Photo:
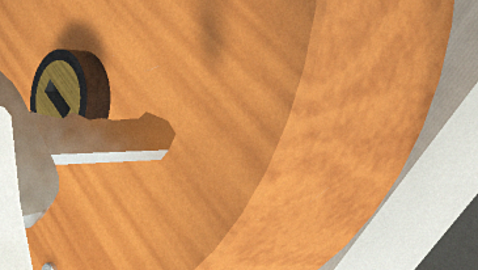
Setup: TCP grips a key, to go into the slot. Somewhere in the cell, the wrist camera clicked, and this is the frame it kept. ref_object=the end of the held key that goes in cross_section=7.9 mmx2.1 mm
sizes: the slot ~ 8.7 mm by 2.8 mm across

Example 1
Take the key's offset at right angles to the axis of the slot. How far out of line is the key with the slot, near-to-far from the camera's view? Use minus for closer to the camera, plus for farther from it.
-36.2 mm

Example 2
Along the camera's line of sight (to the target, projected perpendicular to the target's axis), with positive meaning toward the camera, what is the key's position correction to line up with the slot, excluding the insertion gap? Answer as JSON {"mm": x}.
{"mm": -36.2}

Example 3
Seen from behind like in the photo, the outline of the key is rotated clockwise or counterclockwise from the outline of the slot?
clockwise

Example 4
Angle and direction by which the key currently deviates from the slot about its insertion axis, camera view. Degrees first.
10° clockwise

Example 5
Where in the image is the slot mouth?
(57, 99)

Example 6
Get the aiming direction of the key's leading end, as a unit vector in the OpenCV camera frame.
[0.84, -0.02, 0.53]

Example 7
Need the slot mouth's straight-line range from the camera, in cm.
16.5 cm

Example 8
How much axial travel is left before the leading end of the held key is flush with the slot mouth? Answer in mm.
5.4 mm

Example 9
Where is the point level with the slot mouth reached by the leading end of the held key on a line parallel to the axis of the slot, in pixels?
(197, 133)

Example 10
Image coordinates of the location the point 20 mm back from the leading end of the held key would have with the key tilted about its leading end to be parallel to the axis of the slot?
(49, 129)
